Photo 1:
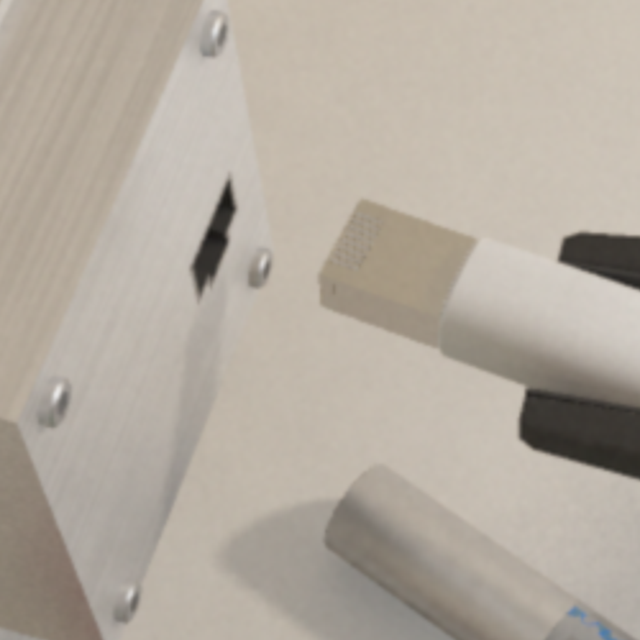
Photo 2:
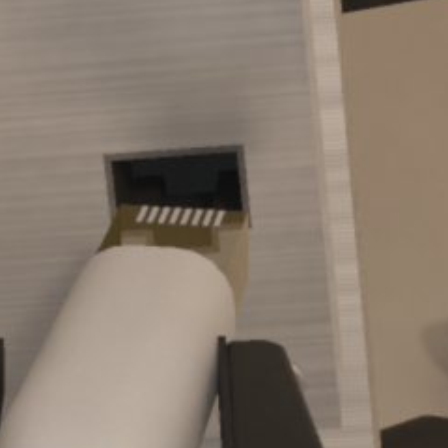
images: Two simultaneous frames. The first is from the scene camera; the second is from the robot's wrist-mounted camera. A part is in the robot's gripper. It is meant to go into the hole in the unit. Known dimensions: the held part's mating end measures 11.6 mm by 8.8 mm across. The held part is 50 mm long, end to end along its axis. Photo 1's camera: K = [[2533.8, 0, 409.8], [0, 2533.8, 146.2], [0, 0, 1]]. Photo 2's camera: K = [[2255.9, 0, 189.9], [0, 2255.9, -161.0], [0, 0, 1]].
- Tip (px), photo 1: [339, 251]
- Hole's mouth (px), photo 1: [214, 237]
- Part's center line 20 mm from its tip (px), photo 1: [500, 309]
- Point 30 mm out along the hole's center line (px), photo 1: [460, 299]
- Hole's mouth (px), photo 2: [177, 191]
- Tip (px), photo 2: [184, 241]
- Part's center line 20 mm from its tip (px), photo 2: [144, 337]
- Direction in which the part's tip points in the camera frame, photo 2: [0.16, -0.22, 0.96]
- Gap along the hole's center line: 14.9 mm
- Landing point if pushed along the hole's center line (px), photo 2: [195, 182]
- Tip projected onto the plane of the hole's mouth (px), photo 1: [218, 221]
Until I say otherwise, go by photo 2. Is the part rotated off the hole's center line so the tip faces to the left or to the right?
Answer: Right
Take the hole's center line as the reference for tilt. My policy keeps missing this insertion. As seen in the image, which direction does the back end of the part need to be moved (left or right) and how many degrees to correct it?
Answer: Right, 5 degrees
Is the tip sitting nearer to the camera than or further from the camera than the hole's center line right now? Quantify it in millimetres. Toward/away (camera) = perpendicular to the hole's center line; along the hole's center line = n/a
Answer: 1.2 mm nearer
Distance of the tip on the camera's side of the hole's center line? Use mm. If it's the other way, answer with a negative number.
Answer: 1.2
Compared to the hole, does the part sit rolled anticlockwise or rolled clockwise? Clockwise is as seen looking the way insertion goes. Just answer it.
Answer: Clockwise
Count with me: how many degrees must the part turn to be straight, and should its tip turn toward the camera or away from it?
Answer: 2 degrees, away from the camera.
